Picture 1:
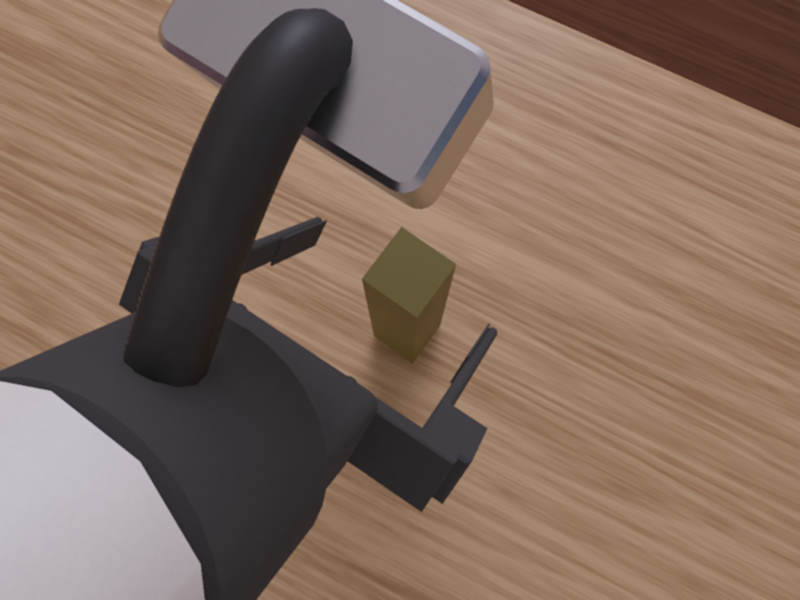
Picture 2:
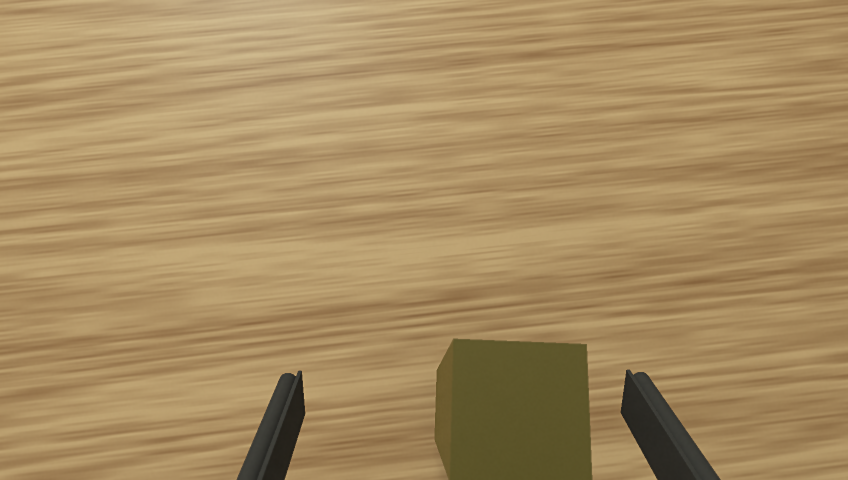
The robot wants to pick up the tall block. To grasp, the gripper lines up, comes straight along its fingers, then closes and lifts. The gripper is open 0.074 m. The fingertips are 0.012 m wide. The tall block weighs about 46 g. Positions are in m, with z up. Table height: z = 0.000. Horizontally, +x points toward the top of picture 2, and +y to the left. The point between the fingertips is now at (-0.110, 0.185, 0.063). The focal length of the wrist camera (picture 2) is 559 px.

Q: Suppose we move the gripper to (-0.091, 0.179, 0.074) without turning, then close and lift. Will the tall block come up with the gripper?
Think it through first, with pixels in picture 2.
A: Open fingertips: (328, 303) and (660, 302)
Their height above the table: 0.074 m
Way in: clear.
The fingers overlap it by 0.039 m from their tips.
Width at the pads: 0.022 m
Once gripped, the pads press on it head-on.
Weight: about 46 g
Center of mass: (485, 407)
The pads can hold that.
Answer: Yes.

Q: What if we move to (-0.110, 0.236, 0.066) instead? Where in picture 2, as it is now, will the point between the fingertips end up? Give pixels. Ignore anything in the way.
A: (238, 391)

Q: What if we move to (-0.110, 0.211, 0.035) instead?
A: (363, 393)

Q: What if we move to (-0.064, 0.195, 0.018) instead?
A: (421, 250)

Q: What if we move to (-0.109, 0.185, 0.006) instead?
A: (449, 392)

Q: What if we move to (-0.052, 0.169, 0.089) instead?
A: (544, 111)
